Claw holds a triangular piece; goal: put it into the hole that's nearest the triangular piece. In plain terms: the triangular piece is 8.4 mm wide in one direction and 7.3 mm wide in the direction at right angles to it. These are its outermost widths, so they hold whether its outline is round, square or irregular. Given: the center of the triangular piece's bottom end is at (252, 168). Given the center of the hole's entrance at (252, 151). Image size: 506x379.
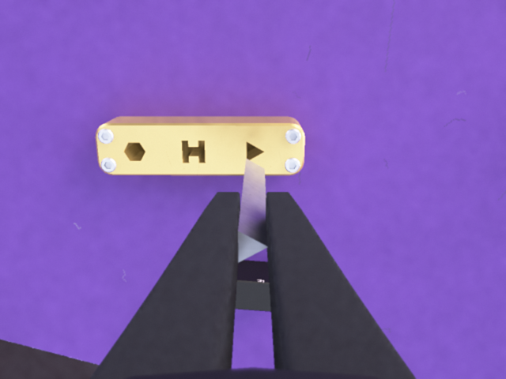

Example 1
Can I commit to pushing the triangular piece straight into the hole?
Yes. It's lined up and straight, so push it straight in.
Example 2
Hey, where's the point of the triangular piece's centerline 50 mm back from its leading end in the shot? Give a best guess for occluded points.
(249, 213)
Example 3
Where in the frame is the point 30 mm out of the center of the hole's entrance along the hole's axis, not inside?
(252, 169)
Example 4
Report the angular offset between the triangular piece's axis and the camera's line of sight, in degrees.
15 deg
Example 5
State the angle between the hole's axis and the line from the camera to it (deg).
13 deg
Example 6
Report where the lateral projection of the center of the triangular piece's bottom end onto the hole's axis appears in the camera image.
(252, 168)
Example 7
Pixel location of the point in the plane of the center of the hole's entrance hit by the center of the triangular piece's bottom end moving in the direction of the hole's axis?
(252, 152)
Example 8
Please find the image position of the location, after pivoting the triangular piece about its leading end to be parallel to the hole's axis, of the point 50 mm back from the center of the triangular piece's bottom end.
(251, 213)
